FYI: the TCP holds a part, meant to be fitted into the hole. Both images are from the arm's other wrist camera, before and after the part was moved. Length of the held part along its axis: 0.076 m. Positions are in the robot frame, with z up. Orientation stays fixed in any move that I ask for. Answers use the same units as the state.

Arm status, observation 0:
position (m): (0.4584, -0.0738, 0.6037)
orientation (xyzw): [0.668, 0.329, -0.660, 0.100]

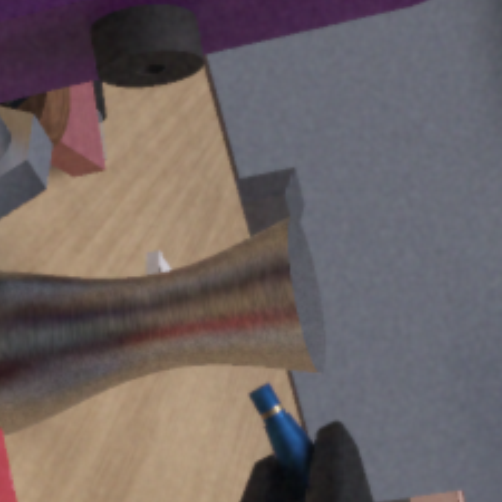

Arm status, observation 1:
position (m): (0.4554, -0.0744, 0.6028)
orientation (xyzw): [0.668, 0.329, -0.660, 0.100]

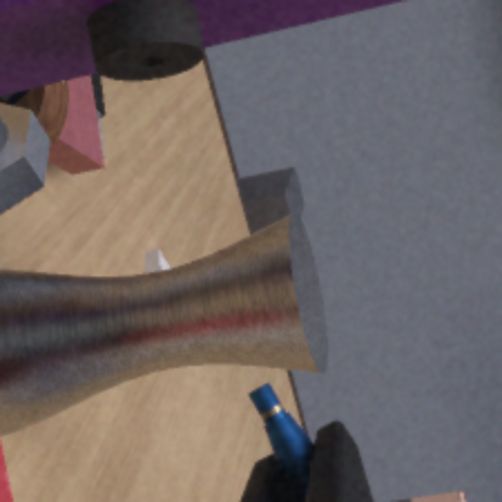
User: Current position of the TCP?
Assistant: (0.4554, -0.0744, 0.6028)
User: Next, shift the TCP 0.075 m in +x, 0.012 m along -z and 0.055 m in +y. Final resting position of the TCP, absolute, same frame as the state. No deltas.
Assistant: (0.5304, -0.0194, 0.5908)
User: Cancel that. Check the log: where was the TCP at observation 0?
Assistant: (0.4584, -0.0738, 0.6037)
